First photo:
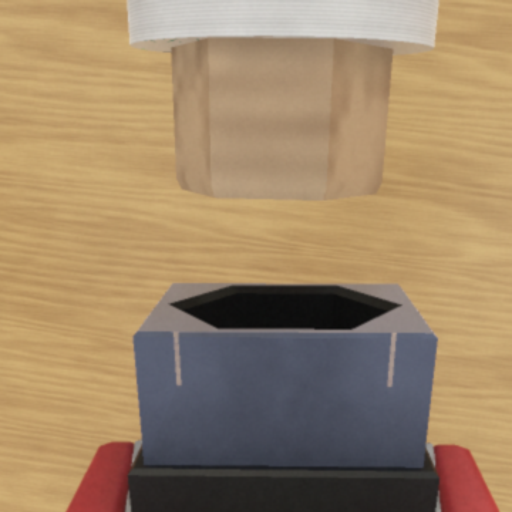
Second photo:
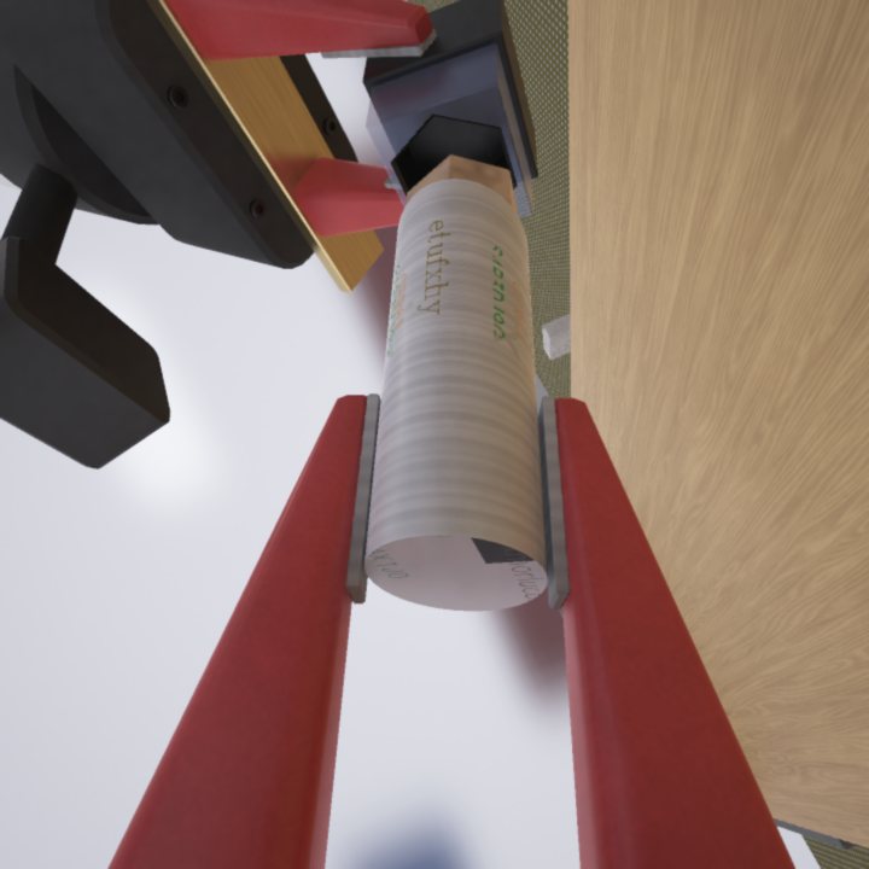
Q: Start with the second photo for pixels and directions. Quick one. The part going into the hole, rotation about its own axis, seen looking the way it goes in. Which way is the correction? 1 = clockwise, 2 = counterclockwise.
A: 2
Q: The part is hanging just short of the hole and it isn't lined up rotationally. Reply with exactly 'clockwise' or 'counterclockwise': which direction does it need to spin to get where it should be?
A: counterclockwise
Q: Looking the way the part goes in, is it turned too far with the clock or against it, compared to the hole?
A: With it
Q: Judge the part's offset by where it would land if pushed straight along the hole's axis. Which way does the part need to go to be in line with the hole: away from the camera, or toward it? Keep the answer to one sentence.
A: It needs to go away from the camera.
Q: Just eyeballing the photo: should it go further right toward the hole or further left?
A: It should go further left.
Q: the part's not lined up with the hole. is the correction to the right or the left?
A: to the left
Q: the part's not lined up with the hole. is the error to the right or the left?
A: to the right
